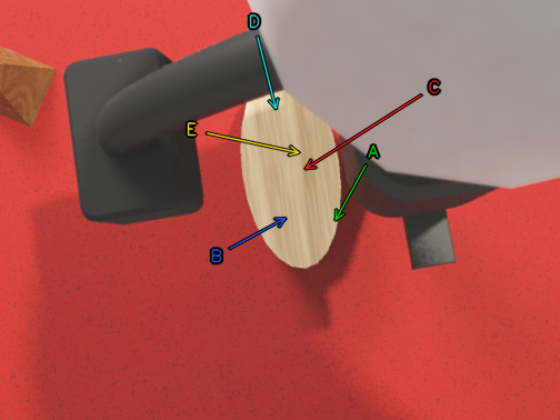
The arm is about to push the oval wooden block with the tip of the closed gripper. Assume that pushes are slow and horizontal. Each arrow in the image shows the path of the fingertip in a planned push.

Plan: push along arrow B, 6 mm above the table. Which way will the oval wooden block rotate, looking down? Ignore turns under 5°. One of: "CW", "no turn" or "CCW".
CCW
